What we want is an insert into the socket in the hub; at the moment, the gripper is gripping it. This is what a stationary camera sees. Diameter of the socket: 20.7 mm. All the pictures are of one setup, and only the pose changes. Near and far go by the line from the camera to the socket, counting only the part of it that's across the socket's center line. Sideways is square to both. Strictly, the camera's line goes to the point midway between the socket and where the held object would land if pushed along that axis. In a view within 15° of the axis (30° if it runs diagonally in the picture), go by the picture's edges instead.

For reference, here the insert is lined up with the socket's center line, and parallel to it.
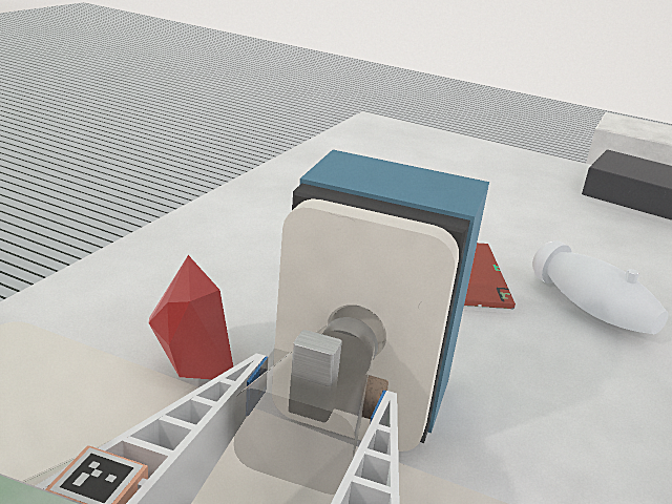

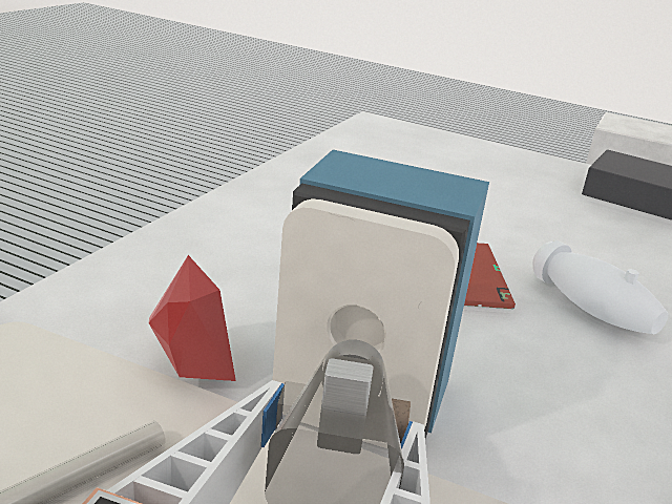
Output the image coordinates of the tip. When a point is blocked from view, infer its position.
(354, 363)

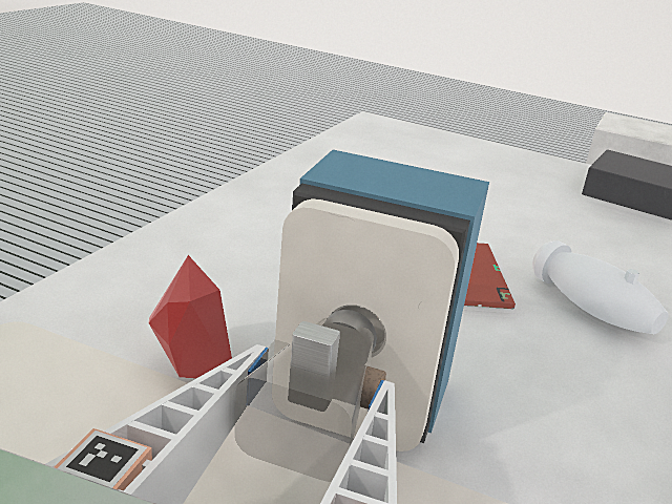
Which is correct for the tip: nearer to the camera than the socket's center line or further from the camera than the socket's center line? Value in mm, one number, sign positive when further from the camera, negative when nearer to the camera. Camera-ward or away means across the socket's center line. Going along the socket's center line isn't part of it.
1
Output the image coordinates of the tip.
(350, 332)

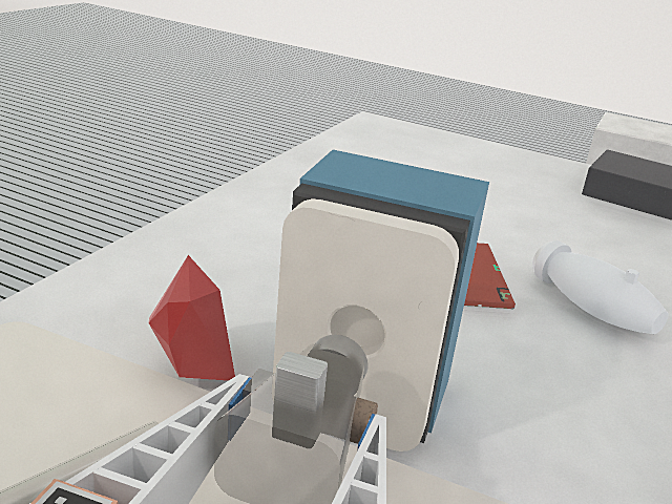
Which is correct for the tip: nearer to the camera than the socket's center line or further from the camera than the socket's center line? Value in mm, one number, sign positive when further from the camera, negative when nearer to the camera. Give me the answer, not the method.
0
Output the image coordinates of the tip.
(340, 358)

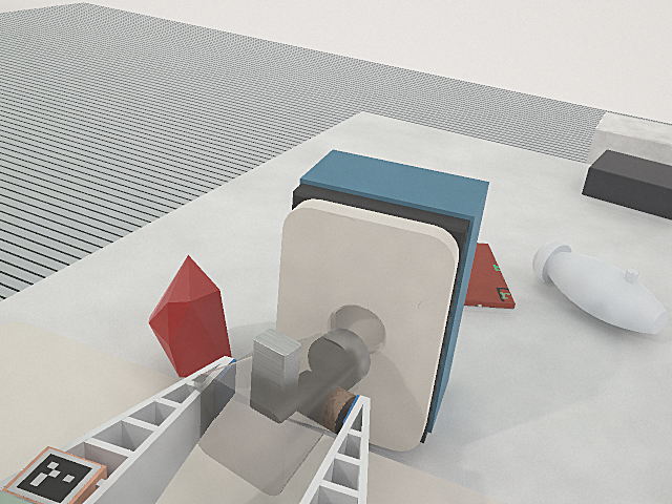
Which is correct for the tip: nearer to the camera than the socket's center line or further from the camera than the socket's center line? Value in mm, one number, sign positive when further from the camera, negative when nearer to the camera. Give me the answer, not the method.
3
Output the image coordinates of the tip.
(347, 353)

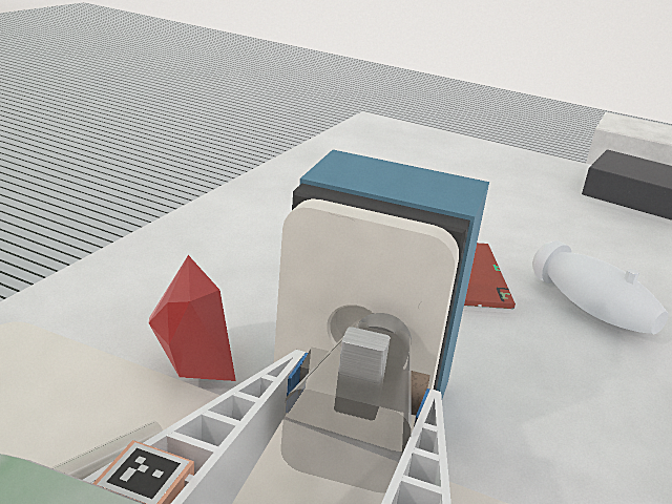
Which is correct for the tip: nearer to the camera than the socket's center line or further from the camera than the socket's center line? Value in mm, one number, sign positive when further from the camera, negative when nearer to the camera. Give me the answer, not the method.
-7
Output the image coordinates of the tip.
(383, 336)

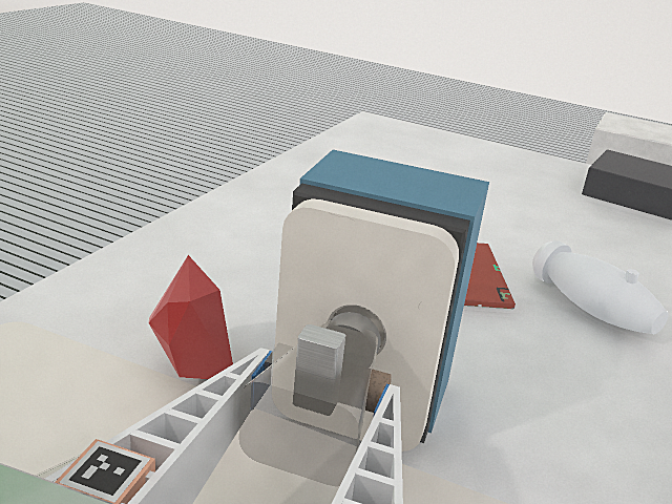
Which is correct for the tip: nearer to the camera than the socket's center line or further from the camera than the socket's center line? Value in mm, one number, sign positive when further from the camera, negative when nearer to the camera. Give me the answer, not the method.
0
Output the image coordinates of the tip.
(354, 335)
